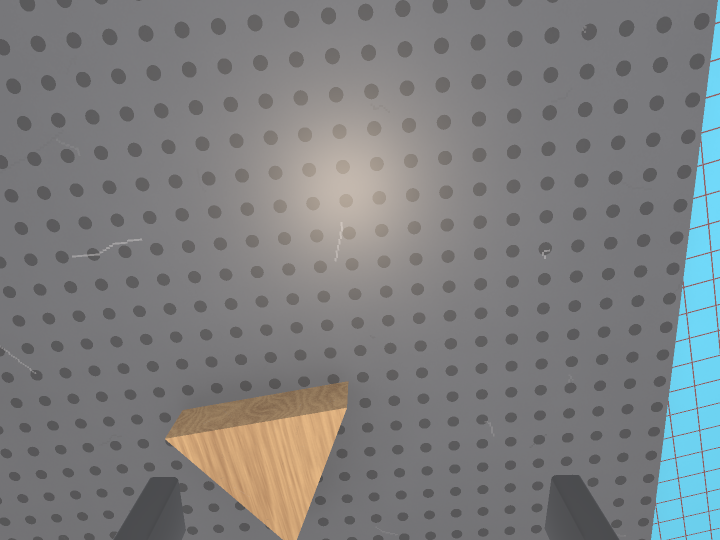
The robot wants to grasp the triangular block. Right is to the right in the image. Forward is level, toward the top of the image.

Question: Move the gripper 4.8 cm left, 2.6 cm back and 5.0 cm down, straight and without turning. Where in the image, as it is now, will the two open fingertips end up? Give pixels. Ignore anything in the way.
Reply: [110, 452] and [354, 450]

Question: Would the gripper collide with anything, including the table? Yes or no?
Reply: No

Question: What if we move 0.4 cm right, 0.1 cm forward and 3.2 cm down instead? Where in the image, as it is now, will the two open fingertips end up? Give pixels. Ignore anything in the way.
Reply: [232, 420] and [519, 418]

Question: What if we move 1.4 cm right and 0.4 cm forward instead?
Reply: [241, 488] and [605, 486]
